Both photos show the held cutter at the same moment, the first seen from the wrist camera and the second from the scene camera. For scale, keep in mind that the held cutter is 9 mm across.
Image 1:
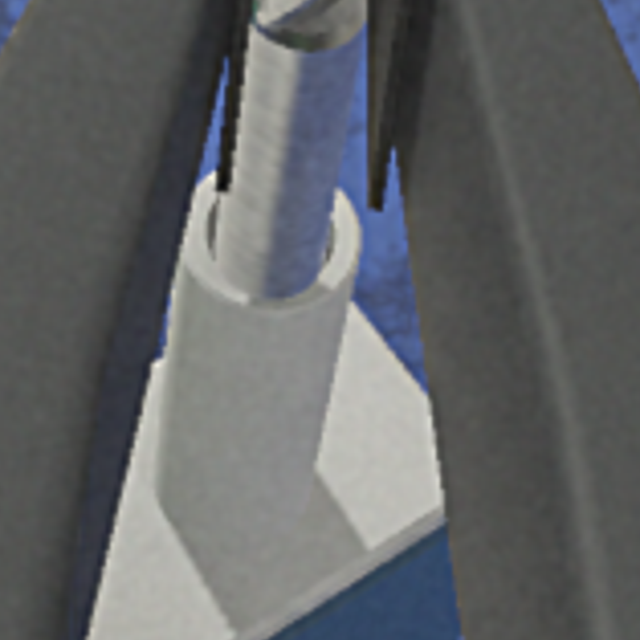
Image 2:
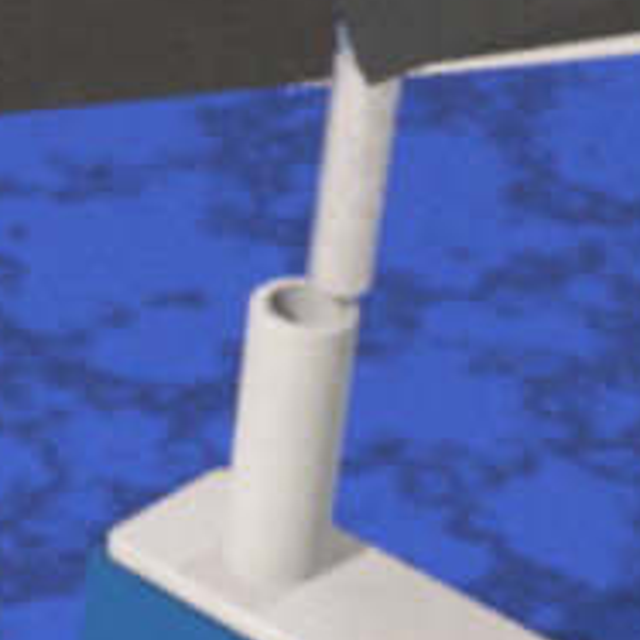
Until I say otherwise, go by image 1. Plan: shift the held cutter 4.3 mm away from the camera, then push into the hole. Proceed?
Yes. It's already straight, so go ahead.
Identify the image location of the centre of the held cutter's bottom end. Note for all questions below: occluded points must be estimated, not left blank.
(269, 256)
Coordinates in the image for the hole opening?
(270, 232)
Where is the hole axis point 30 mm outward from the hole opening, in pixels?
(305, 13)
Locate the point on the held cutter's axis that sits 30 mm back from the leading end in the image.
(301, 34)
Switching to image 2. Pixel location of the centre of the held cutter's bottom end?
(337, 285)
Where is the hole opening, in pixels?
(305, 304)
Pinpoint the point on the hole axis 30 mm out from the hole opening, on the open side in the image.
(329, 109)
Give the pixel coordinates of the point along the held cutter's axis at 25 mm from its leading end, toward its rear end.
(360, 123)
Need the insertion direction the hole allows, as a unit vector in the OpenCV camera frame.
[-0.07, 0.80, 0.60]
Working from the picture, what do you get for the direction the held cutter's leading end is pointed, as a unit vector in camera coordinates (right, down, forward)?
[-0.07, 0.79, 0.60]
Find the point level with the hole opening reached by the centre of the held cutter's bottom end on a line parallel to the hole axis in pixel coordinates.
(335, 304)
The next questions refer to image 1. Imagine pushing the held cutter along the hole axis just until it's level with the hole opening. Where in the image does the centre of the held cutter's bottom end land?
(265, 276)
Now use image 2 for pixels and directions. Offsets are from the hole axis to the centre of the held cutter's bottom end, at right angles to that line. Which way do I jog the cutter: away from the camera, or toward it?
toward
